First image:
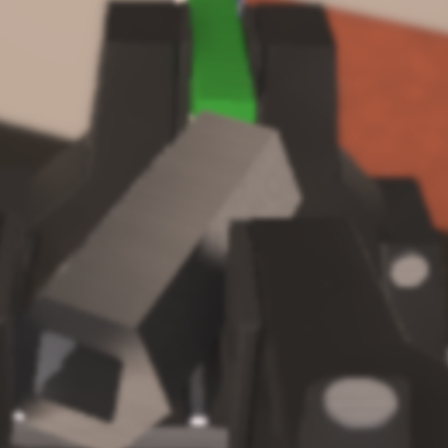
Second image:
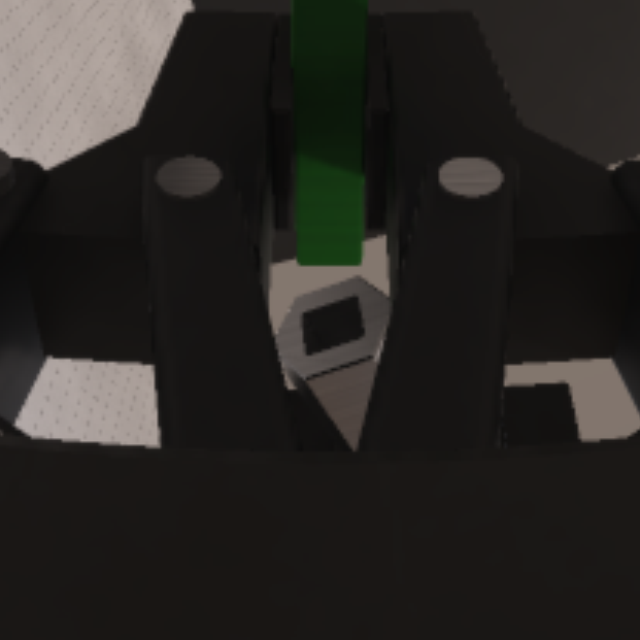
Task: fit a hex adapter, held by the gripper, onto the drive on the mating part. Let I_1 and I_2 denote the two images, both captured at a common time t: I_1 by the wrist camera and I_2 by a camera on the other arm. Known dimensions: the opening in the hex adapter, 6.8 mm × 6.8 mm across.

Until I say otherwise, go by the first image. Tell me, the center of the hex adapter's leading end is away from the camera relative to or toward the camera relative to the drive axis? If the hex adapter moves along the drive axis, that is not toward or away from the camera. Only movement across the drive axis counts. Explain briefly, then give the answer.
The first image: leading end at [229, 176], drive at [224, 126]
The second image: leading end at [332, 325], drive at [329, 244]
Let g be the gap along the axis, d the offset away from the first image's camera, and s the offset to the right in the first image
s ≈ -0.1 mm
In the first image it looks 4.9 mm out along the axis: 0.47 g + 0.88 d = 4.9
In the second image it looks 9.0 mm out along the axis: 0.74 g + 0.66 d - 0.1 s = 9.0
Solving: g = 13.7 mm, d = -1.8 mm
Final answer: Toward
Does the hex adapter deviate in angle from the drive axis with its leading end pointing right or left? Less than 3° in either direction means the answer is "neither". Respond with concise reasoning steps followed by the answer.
Leading end at [229, 176]
30 mm back along its center line: [111, 335]
If it were straight, that would be at [250, 362]
The difference has a component of 136.1 px left
At about 12.64 px/mm, that's 136.1 / 12.64 = 10.8 mm
Its back end leans asin(10.8 / 30) = 21° that way, so its leading end points right
Final answer: Right
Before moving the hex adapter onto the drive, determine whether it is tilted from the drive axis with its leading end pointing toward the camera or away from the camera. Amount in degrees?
Away, 5°
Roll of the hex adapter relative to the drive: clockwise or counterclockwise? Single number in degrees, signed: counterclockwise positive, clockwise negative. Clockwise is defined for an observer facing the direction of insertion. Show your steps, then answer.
Across its leading end, its midline runs from [163, 156] to [297, 196]
Matched to the drive, that would run from [163, 162] to [298, 189]
So it's rolled about 6° clockwise
Final answer: -6
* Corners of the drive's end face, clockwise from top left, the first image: [196, 100], [255, 101], [251, 152], [193, 151]
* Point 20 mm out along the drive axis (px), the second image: [329, 374]
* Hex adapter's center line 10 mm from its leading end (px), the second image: [365, 378]
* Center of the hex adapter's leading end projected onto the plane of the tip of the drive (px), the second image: [332, 234]
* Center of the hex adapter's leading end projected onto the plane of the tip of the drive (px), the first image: [222, 114]
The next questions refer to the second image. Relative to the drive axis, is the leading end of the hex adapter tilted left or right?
Left
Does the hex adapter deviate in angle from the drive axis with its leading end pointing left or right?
Left
